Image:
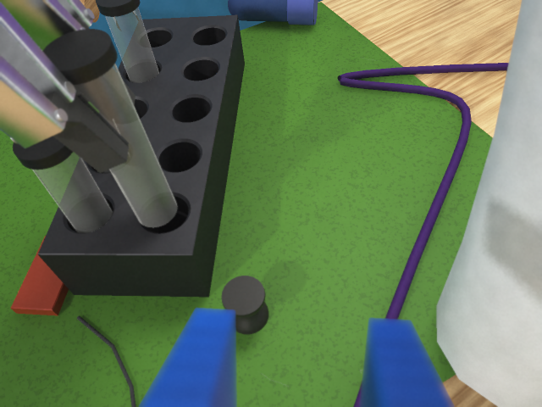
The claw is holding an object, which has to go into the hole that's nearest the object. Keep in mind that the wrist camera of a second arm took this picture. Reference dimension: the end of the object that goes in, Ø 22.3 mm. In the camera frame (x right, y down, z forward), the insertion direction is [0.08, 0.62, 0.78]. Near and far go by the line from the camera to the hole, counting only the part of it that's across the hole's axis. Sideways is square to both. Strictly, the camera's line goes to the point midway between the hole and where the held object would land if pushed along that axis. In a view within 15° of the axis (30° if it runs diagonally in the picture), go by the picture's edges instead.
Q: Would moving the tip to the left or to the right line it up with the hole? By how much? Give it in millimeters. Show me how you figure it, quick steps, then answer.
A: Tip at (157, 211), hole at (164, 212)
Gap along the axis ≈ 2.0 mm
Pushed straight in, it lands at (158, 214)
Its miss has a component of 6.2 px to the left
Scale that way ≈ 1.86 px/mm
Offset = 6.2 / 1.86 = 3.3 mm
Answer: Right, 3.3 mm
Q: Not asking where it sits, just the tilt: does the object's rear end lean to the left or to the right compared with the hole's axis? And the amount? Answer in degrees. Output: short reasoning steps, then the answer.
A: Tip at (157, 211)
50 mm back along its center line: (125, 146)
If it were straight, that would be at (128, 146)
The difference has a component of 3.1 px to the left
At about 2.23 px/mm, that's 3.1 / 2.23 = 1.4 mm
Its rear end leans asin(1.4 / 50) = 2° that way, so its tip points to the right
Answer: Left, 2 degrees
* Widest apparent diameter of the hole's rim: 48 px
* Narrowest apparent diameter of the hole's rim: 35 px
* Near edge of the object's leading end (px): (163, 224)
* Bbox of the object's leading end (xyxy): [139, 197, 175, 226]
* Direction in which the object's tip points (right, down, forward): [0.11, 0.62, 0.78]
